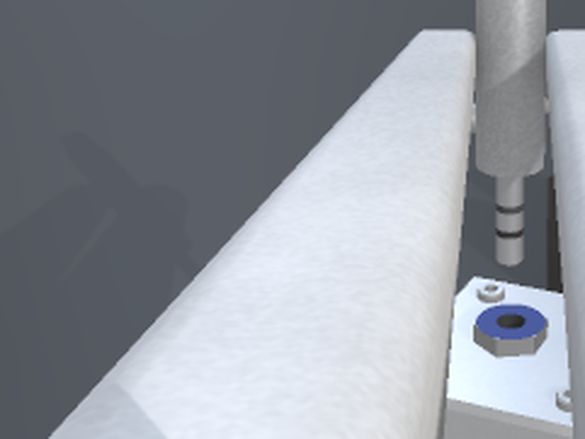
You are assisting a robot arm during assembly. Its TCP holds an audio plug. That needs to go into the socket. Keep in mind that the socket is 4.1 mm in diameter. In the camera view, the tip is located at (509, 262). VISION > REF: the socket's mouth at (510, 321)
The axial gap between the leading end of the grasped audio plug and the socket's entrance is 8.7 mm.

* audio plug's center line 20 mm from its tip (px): (510, 120)
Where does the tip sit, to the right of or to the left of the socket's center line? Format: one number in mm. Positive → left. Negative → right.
0.3
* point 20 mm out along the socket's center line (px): (511, 183)
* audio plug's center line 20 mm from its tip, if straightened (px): (510, 120)
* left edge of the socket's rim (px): (495, 321)
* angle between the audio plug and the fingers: 90.0 degrees
